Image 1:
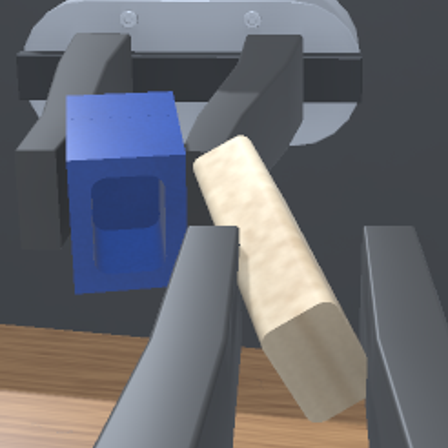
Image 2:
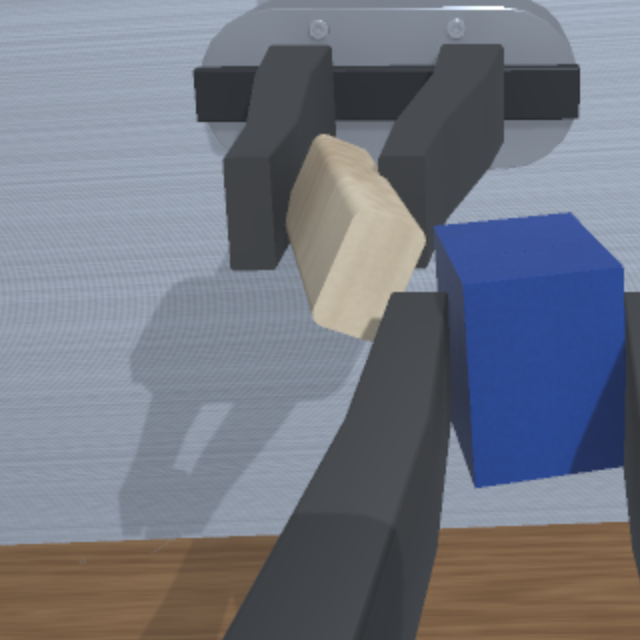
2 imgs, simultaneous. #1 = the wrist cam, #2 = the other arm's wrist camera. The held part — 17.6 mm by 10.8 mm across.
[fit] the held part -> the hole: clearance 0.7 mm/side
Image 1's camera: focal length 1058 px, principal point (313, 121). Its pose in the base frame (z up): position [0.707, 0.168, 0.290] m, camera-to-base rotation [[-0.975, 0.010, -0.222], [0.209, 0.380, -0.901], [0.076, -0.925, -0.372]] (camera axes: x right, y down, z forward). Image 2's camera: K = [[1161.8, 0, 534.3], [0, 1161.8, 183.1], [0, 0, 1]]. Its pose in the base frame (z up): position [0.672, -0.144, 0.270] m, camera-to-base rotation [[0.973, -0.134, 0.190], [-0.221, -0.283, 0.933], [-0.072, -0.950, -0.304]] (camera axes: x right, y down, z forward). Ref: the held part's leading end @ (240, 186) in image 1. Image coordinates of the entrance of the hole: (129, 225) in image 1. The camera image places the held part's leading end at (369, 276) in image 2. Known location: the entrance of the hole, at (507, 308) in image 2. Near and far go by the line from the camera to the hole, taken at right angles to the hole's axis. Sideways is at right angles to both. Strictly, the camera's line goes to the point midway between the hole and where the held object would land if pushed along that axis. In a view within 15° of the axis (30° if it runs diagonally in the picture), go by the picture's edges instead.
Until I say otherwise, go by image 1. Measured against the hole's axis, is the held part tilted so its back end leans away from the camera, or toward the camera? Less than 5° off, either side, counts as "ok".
ok
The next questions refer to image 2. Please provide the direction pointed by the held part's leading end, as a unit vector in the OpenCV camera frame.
[0.28, 0.24, -0.93]
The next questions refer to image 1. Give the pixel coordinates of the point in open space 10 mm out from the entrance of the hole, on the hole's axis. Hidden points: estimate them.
(132, 257)
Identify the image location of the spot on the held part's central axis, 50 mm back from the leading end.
(321, 363)
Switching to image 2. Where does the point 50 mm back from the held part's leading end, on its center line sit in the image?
(326, 187)
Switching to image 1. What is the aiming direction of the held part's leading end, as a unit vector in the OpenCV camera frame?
[-0.27, -0.41, 0.87]
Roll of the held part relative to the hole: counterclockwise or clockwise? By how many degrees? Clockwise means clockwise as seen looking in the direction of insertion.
Counterclockwise, 27.5°
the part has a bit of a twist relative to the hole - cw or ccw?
ccw
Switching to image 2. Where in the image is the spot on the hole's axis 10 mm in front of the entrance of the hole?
(494, 286)
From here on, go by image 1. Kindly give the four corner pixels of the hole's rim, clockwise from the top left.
(89, 178), (164, 174), (166, 269), (95, 275)
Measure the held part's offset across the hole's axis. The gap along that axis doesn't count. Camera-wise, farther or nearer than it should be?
Nearer
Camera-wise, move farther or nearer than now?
Farther
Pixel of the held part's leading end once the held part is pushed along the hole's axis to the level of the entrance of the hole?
(239, 184)
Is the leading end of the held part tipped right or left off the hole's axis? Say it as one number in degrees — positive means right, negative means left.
-4.1
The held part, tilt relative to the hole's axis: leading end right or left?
Left
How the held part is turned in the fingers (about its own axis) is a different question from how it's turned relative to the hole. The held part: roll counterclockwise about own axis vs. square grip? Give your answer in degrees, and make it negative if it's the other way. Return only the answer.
25.5
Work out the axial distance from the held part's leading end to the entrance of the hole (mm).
0.6 mm
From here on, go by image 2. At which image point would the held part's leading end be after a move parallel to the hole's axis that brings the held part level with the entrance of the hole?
(369, 277)
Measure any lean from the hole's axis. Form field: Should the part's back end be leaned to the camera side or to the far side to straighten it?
The back end should be leaned 2.6° to the far side.
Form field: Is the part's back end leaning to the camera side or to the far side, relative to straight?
The back end leans 2.6° to the camera side.
